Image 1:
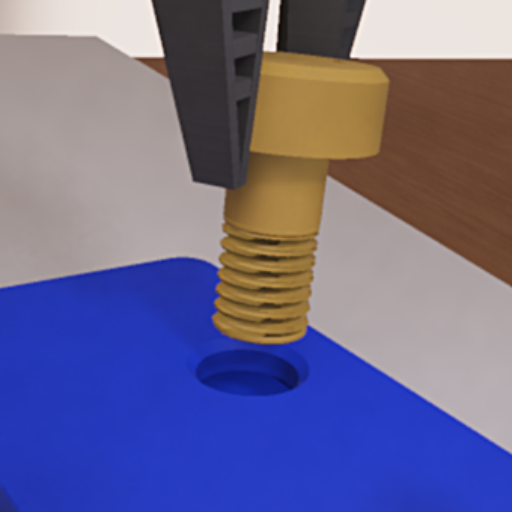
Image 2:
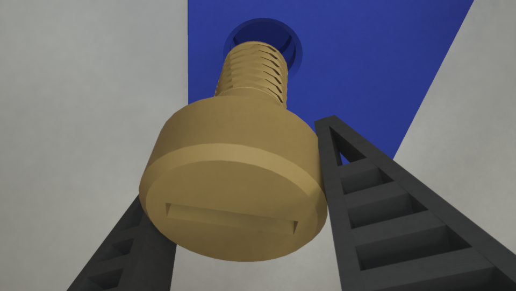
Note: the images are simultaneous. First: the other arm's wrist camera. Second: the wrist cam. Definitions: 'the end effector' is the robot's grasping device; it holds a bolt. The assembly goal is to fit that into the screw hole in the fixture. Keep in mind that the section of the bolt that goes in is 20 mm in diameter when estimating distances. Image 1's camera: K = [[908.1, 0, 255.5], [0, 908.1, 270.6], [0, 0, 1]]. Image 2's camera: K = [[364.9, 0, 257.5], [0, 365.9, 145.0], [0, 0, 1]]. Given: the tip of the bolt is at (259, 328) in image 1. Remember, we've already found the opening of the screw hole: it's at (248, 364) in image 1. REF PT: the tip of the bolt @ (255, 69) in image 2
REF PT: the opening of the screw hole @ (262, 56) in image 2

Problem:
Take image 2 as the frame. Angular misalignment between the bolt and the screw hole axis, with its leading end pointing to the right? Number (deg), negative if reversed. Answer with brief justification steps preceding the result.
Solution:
Leading end at (255, 69)
50 mm back along its center line: (234, 201)
If it were straight, that would be at (254, 195)
The difference has a component of 20.6 px to the left
At about 4.88 px/mm, that's 20.6 / 4.88 = 4.2 mm
Its rear end leans asin(4.2 / 50) = 5° that way, so its leading end points to the right
Answer: 5
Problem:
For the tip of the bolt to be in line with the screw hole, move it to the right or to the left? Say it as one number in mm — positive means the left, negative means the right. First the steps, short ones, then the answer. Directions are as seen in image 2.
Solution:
Leading end at (255, 69), screw hole at (262, 56)
Gap along the axis ≈ 7.9 mm
Pushed straight in, it lands at (255, 56)
Its miss has a component of 7.1 px to the left
Scale that way ≈ 3.12 px/mm
Offset = 7.1 / 3.12 = 2.3 mm
Answer: -2.3
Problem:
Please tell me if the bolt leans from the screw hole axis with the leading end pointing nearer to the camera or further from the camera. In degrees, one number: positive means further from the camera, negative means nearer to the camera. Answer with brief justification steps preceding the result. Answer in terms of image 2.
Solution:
Leading end at (255, 69)
50 mm back along its center line: (234, 201)
If it were straight, that would be at (254, 195)
The difference has a component of 7.3 px further from the camera
At about 3.19 px/mm, that's 7.3 / 3.19 = 2.3 mm
Its rear end leans asin(2.3 / 50) = 3° that way, so its leading end points nearer to the camera
Answer: -3
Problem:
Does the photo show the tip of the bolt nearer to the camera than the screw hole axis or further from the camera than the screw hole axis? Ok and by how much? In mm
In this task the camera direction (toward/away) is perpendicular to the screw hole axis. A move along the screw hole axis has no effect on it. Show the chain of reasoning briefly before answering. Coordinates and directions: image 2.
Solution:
Image 2: leading end at (255, 69), screw hole at (262, 56)
Image 1: leading end at (259, 328), screw hole at (248, 364)
Let g be the gap along the axis, d the offset away from image 2's camera, and s the offset to the right in image 2
s ≈ -2.3 mm
In image 2 it looks 3.6 mm out along the axis: 0.47 g + 0.88 d + 0.02 s = 3.6
In image 1 it looks 7.6 mm out along the axis: 0.88 g + 0.34 d - 0.33 s = 7.6
Solving: g = 7.8 mm, d = 0.0 mm
Answer: 0.0 mm
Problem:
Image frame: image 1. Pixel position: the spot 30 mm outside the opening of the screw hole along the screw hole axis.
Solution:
(259, 228)
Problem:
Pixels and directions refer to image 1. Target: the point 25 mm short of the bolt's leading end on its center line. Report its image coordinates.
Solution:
(272, 209)
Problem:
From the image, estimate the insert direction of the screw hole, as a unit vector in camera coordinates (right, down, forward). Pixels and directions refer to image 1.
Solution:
[-0.07, 0.92, 0.38]
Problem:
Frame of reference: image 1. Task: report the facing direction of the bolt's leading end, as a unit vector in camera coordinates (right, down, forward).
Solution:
[-0.11, 0.95, 0.29]
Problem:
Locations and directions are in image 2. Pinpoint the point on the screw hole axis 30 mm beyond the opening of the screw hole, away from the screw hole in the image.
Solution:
(263, 112)
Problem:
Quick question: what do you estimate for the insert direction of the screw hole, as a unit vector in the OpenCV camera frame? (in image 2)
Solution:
[0.00, -0.67, 0.75]
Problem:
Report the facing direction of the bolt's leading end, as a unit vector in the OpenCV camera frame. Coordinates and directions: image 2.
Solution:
[0.08, -0.70, 0.71]
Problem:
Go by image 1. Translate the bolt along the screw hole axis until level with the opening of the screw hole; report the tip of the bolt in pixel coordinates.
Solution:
(256, 362)
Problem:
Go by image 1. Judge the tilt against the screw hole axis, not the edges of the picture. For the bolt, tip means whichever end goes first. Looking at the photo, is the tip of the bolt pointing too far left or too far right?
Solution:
It's pointing too far left.
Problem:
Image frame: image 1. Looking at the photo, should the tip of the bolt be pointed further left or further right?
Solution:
It should be pointed further right.
